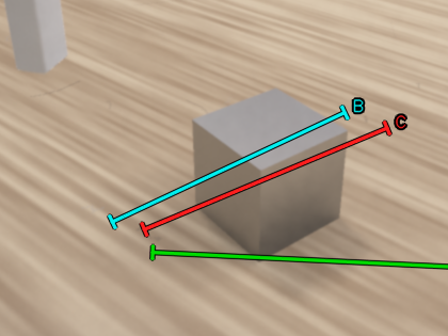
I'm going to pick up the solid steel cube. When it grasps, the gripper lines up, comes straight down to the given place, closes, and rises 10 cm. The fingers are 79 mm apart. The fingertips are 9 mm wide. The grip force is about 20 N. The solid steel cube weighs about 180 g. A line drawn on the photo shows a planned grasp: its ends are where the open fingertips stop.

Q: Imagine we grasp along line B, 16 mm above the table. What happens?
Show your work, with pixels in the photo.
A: Open fingertips: [112, 221] and [344, 112]
Way in: clear.
The fingers overlap it by 12 mm from their tips.
Width at the pads: 27 mm
Once gripped, the pads press on it head-on.
Weight: about 180 g
Center of mass: [268, 170], 5 mm horizontally from the middle of where it's gripped
The pads can hold that.
Answer: It's held firmly, and lifts cleanly.
